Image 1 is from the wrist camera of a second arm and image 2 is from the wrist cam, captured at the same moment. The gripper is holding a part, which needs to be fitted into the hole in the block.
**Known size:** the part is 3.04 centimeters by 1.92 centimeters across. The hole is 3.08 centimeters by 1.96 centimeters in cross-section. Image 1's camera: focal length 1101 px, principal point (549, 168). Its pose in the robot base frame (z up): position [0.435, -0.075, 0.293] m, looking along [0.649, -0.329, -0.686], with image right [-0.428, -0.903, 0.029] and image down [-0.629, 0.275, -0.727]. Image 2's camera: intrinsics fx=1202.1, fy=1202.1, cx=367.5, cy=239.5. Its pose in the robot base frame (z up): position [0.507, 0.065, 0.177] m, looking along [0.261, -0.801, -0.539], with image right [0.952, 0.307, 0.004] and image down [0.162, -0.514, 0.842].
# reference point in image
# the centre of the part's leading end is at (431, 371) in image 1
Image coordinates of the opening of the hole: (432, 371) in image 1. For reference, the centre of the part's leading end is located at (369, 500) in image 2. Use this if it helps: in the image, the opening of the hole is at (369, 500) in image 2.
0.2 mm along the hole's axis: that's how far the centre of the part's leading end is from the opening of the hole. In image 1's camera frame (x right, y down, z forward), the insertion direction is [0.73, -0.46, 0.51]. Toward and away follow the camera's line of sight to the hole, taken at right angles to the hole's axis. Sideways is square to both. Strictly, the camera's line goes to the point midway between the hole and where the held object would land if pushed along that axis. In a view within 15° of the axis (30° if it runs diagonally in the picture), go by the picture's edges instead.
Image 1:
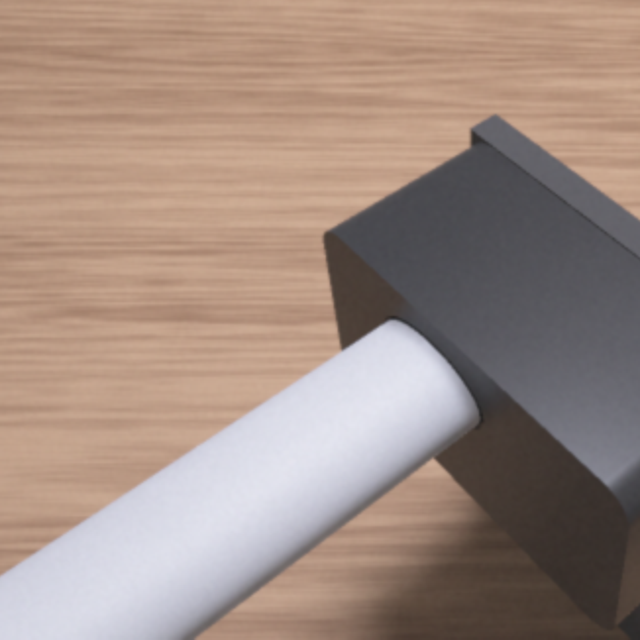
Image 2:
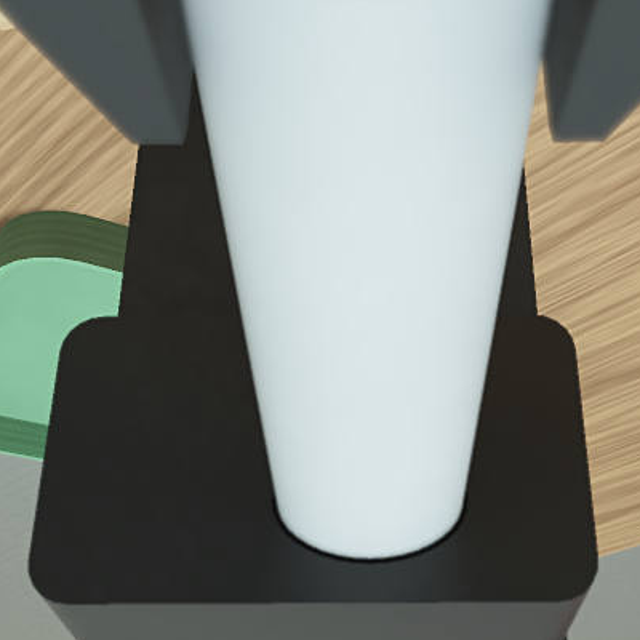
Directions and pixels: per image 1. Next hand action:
It's lined up and straight, so guide it straight in.
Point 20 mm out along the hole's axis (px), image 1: (352, 427)
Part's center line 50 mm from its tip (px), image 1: (217, 523)
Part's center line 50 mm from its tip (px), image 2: (369, 364)
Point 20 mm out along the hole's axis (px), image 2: (369, 453)
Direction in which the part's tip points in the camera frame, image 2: [0.00, 0.54, 0.84]
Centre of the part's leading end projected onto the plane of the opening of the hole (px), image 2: (369, 501)
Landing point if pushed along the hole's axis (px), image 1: (432, 371)
